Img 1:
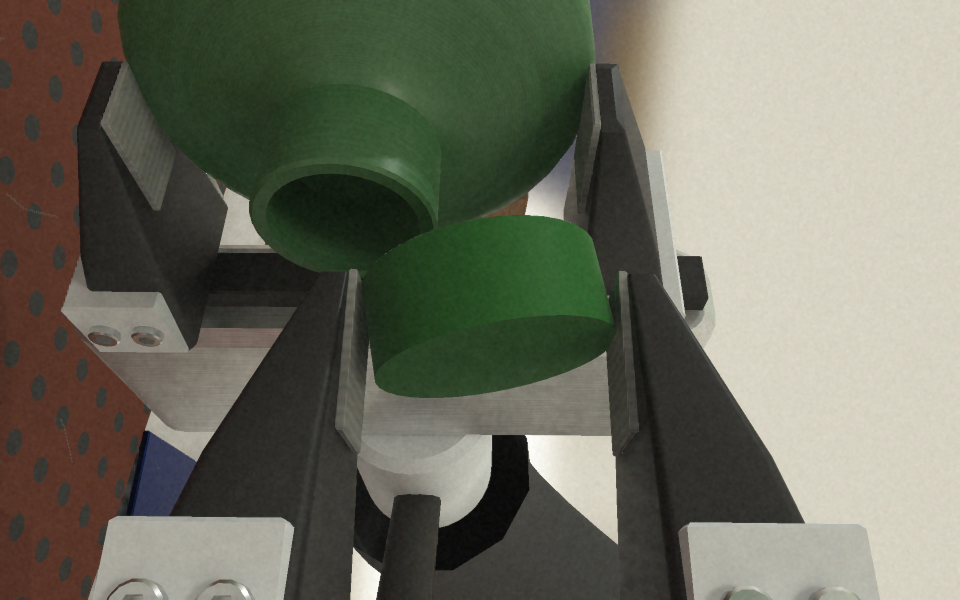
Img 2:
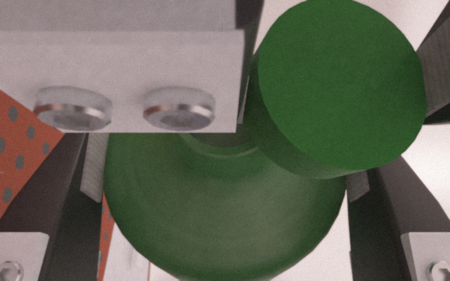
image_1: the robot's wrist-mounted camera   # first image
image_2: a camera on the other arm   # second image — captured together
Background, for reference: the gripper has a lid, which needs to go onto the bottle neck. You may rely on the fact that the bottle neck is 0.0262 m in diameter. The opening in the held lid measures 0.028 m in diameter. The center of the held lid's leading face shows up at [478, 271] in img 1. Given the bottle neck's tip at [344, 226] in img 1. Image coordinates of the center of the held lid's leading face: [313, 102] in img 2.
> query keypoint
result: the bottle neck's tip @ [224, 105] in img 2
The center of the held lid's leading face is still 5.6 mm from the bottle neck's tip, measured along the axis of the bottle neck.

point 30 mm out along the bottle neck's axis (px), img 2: [224, 4]
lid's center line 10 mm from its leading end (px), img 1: [492, 338]
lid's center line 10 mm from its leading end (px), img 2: [337, 85]

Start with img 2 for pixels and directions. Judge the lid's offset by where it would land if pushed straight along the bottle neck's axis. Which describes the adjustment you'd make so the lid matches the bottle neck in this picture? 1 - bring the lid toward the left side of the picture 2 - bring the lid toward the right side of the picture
1

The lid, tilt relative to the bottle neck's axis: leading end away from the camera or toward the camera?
away

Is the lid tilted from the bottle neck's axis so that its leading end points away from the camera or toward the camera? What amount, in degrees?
away, 9.6°
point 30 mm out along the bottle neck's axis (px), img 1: [316, 423]
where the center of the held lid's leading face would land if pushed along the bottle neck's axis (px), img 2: [308, 115]
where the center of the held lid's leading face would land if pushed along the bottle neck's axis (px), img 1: [479, 239]
